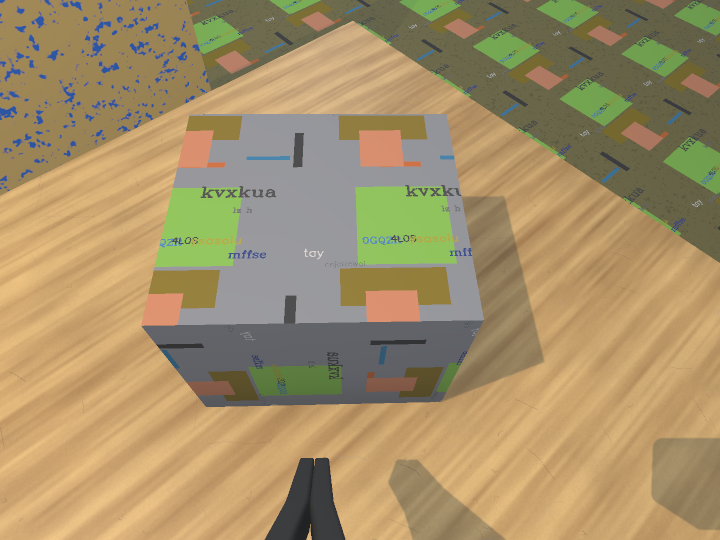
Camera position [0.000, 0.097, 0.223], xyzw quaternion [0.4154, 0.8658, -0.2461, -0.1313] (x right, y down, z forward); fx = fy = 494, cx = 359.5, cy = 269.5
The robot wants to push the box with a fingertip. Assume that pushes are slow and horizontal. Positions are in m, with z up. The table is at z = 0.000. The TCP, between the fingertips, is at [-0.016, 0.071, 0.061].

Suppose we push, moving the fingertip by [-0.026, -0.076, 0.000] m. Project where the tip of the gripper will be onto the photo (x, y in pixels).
[209, 283]

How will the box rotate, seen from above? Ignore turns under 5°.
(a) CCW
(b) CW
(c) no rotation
b

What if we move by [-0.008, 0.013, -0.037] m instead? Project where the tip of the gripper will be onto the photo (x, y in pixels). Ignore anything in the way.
[361, 496]

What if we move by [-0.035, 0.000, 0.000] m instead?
[382, 387]
